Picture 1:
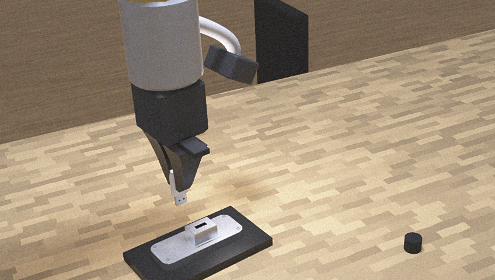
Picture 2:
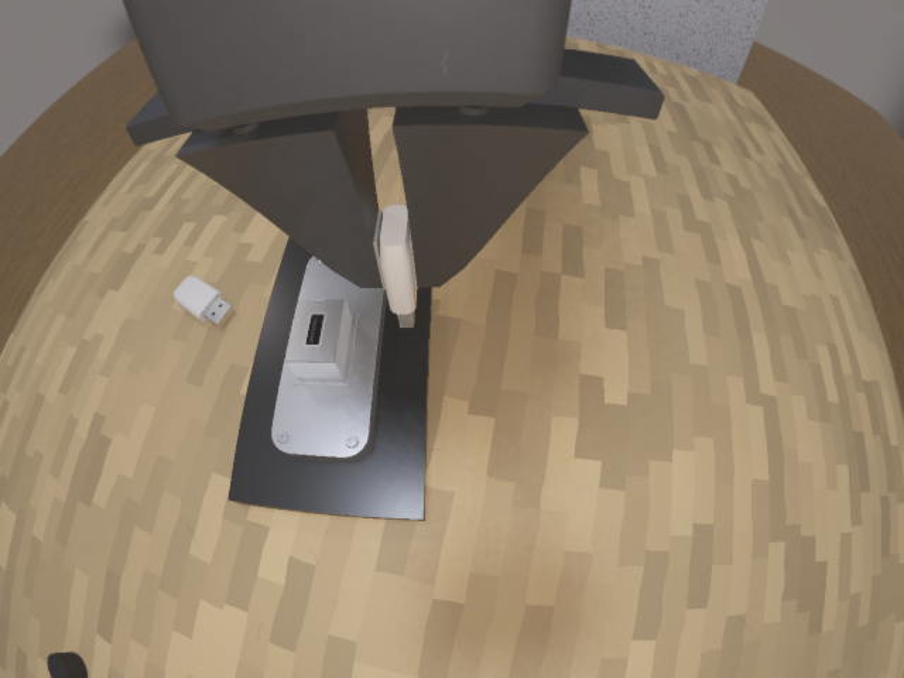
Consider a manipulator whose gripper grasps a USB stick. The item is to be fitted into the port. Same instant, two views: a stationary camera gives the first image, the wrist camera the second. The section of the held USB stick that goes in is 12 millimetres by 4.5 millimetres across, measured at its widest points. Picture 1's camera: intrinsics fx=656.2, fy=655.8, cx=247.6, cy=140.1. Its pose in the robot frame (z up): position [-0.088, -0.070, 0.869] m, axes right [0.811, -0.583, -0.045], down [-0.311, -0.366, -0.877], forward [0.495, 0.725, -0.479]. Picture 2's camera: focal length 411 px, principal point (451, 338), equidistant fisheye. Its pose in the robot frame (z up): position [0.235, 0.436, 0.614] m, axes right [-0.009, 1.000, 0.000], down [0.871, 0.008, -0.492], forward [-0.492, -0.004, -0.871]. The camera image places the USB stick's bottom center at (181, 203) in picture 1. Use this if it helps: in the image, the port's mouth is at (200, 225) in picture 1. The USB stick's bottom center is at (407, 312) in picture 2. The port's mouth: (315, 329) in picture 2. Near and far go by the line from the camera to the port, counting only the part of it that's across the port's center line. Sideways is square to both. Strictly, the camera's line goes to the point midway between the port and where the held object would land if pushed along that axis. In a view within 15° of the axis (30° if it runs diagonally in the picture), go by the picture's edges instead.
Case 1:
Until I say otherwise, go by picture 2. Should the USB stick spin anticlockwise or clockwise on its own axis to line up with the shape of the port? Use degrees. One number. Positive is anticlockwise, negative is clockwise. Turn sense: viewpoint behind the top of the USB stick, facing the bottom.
-1
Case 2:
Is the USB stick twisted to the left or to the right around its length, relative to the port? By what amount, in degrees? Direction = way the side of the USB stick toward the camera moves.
Right, 1 degree
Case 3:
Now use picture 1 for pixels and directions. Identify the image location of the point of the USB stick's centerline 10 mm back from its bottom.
(180, 195)
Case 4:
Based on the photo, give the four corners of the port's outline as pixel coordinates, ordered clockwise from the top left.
(193, 226), (204, 222), (207, 224), (196, 229)
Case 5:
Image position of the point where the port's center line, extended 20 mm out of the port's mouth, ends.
(199, 208)
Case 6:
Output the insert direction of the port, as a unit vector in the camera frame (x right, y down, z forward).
[0.04, 0.88, 0.48]
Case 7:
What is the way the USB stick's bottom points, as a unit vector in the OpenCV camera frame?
[0.04, 0.88, 0.48]
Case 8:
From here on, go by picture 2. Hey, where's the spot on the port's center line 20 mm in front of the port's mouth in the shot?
(297, 296)
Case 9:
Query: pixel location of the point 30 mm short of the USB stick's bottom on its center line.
(398, 250)
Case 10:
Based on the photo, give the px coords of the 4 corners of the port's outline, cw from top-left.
(311, 314), (324, 314), (318, 344), (305, 344)
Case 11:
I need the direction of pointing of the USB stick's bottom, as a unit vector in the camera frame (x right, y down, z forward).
[0.00, 0.49, 0.87]
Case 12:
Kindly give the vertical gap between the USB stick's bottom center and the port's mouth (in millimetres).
8.7 mm
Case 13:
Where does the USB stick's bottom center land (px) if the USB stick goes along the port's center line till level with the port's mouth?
(410, 326)
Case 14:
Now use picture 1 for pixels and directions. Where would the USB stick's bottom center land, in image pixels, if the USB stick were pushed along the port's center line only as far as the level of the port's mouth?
(181, 210)
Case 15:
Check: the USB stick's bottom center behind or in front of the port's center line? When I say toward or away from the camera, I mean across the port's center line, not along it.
Behind
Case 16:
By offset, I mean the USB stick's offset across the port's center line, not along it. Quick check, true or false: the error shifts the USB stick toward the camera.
False
